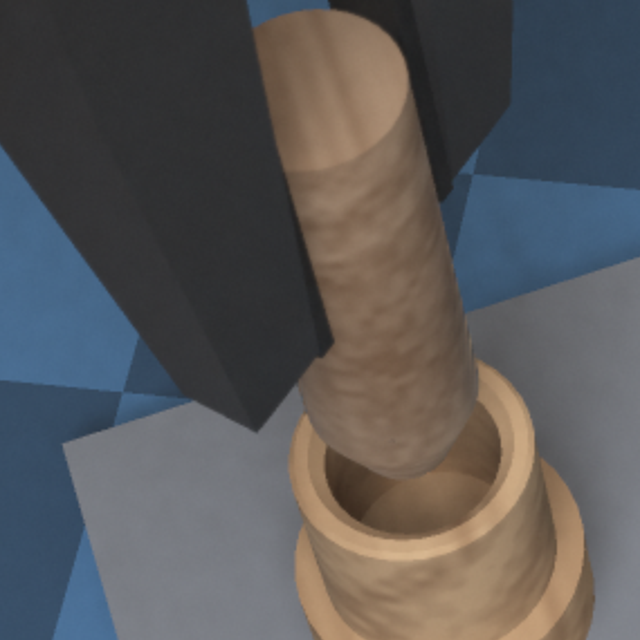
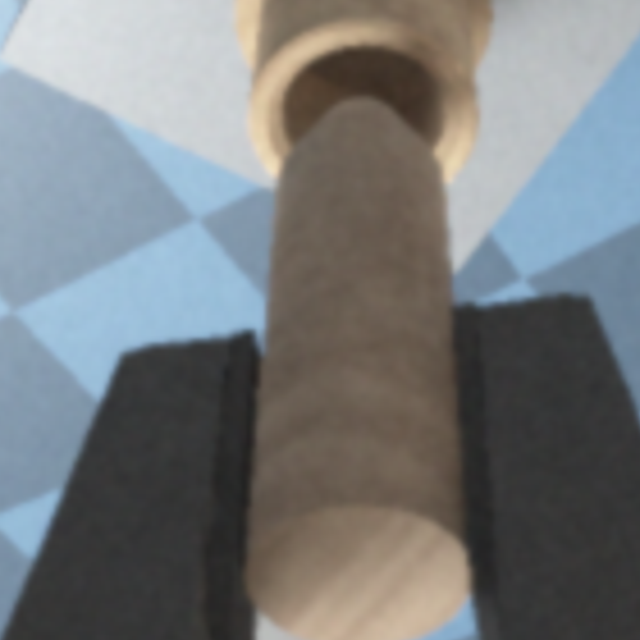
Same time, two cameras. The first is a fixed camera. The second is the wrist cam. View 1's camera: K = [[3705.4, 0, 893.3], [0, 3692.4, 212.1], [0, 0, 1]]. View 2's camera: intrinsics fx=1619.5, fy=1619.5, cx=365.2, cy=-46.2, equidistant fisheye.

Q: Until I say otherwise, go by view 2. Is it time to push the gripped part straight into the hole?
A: Yes. It's lined up and straight, so slide it straight in.
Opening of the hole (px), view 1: x=411, y=449
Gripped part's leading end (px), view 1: x=406, y=440
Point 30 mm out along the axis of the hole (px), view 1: x=345, y=212
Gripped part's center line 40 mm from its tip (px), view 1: x=314, y=109
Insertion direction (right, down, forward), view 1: [0.03, 0.55, 0.84]
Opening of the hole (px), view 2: x=363, y=123
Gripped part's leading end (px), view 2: x=361, y=134
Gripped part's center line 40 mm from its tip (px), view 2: x=358, y=551
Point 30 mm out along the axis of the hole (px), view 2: x=363, y=405
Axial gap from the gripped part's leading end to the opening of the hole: 1.5 mm
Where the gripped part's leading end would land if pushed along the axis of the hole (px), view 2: x=361, y=123
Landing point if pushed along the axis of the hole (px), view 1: x=409, y=450
